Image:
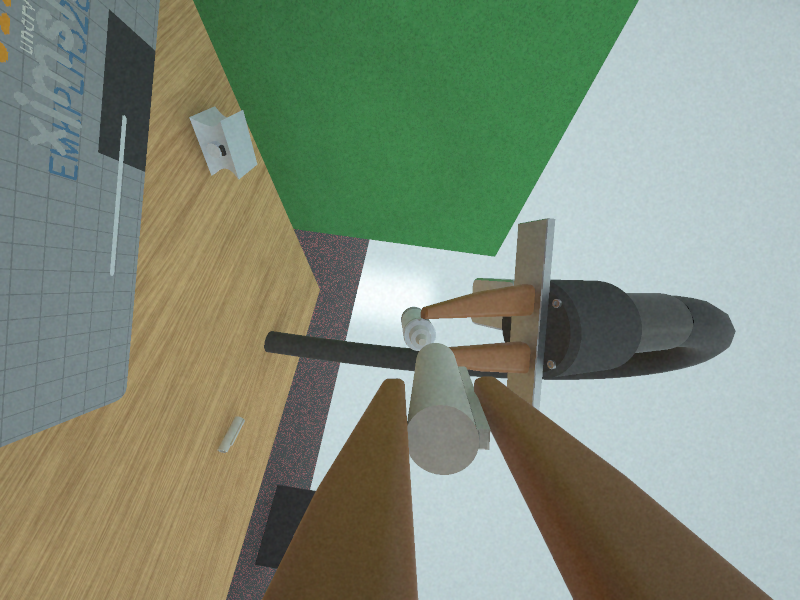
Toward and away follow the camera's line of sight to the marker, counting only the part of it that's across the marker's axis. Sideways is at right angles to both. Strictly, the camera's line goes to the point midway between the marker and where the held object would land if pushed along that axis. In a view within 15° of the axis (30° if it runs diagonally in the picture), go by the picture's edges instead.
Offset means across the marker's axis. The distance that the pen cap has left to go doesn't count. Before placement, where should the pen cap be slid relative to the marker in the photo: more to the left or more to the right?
It should be slid more to the left.

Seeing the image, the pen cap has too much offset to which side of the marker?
The right

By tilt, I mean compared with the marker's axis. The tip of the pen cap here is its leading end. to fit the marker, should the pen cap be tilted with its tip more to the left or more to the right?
left

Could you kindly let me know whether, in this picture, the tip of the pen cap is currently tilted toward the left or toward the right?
The tip is tilted toward the right.

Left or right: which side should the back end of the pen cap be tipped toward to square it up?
Right

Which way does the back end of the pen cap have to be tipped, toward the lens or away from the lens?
Away from the lens
